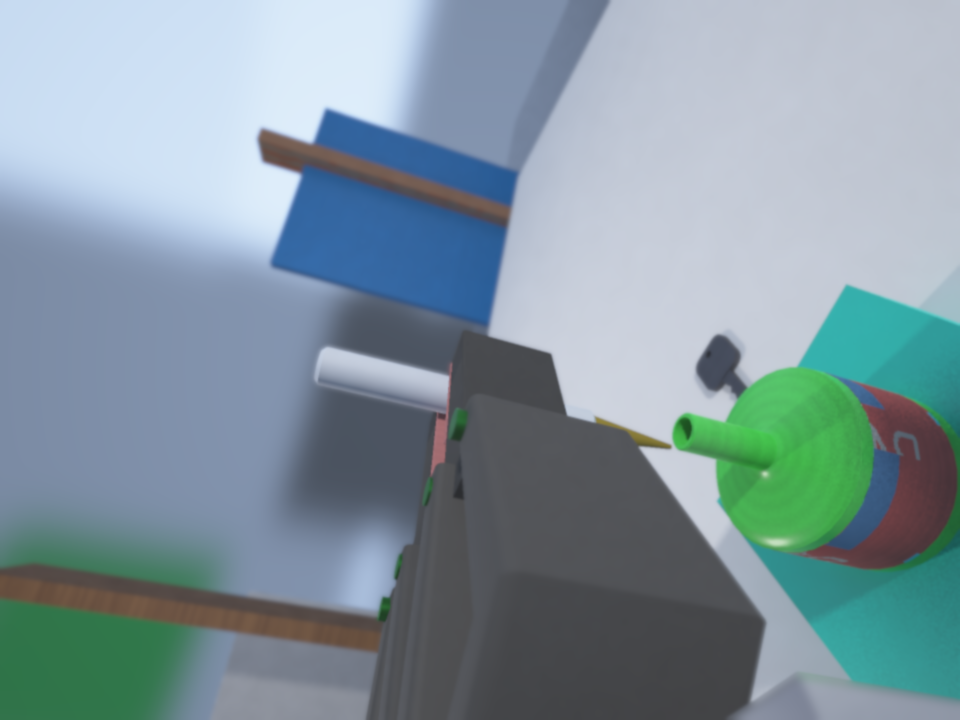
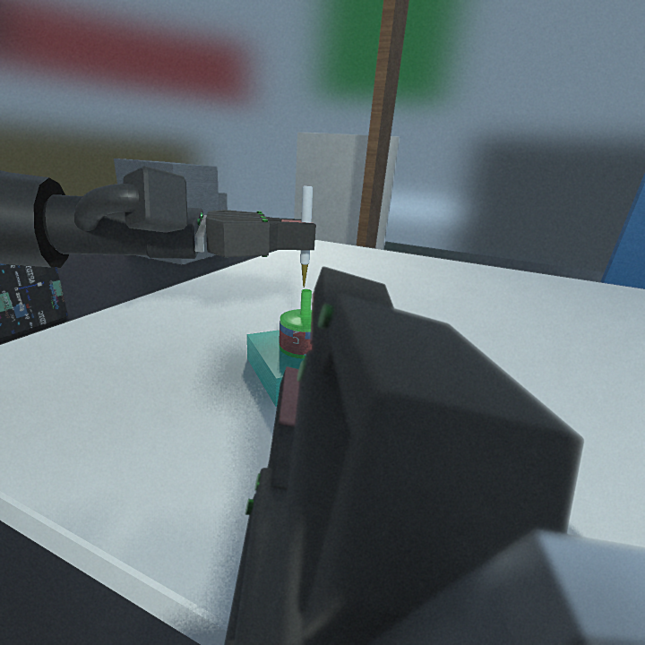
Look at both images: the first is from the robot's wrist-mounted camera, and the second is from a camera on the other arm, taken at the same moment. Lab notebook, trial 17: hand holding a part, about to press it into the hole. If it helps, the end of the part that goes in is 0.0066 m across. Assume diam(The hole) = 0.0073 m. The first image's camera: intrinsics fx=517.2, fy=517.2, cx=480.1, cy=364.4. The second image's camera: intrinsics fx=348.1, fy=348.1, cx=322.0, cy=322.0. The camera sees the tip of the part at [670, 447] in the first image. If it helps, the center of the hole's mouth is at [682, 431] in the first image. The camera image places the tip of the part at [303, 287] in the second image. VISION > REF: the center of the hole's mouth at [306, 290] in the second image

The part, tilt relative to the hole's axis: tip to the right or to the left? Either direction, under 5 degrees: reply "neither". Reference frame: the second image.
neither
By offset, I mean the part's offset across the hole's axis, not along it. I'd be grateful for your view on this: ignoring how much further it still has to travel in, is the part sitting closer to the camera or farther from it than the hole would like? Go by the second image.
farther
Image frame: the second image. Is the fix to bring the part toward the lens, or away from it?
Toward the lens, 4 mm.
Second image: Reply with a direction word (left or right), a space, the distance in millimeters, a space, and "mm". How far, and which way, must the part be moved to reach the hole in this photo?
right 3 mm
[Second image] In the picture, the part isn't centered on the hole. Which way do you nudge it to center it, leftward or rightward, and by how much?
Rightward, 3 mm
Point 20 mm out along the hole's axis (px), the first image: [610, 412]
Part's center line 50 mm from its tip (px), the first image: [480, 402]
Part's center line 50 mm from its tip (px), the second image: [305, 232]
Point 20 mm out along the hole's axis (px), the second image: [307, 269]
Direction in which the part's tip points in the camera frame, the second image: [-0.06, 0.91, 0.40]
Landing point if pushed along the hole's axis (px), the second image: [303, 289]
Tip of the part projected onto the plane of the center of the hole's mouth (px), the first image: [675, 448]
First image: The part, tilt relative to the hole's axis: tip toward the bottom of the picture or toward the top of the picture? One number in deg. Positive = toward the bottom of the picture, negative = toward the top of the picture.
-0.6
